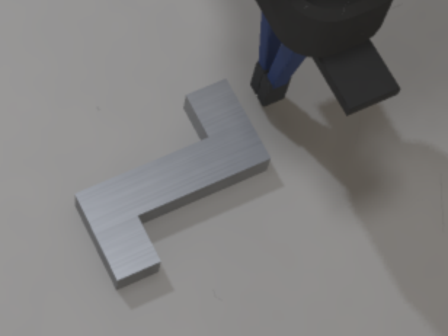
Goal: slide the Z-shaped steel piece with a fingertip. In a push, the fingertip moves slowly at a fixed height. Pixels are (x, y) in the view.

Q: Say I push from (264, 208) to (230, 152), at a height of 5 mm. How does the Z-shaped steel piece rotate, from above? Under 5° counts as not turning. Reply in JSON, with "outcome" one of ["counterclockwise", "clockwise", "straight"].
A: {"outcome": "counterclockwise"}
